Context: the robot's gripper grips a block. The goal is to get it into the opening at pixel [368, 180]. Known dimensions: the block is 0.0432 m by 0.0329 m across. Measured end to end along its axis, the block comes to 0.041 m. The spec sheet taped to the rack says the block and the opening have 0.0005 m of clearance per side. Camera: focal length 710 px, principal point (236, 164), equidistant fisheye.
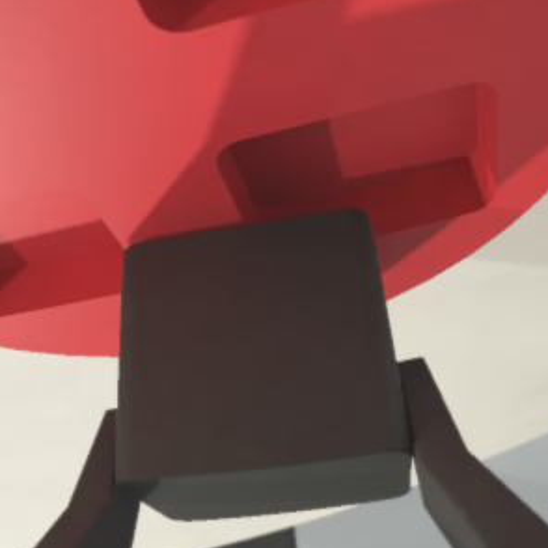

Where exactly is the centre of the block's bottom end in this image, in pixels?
(258, 274)
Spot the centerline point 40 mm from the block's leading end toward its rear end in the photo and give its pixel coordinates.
(274, 486)
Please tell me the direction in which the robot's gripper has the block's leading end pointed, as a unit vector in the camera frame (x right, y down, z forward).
[-0.05, -0.77, 0.64]
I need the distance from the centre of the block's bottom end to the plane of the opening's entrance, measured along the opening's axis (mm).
2 mm
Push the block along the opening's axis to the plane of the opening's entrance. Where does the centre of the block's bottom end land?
(257, 264)
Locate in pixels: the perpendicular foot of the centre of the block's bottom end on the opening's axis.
(371, 190)
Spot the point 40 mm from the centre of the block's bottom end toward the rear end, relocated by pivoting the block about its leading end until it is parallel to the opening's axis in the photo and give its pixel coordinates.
(283, 485)
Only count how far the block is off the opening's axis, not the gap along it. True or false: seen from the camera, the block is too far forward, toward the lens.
False
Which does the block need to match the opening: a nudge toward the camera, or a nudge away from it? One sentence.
It needs a nudge toward the camera.
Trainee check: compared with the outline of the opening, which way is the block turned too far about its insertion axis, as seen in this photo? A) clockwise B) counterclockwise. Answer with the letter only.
A
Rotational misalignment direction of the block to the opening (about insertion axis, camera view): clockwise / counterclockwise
clockwise
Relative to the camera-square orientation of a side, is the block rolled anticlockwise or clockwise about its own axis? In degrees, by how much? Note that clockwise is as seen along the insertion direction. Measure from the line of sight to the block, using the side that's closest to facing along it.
anticlockwise, 9°
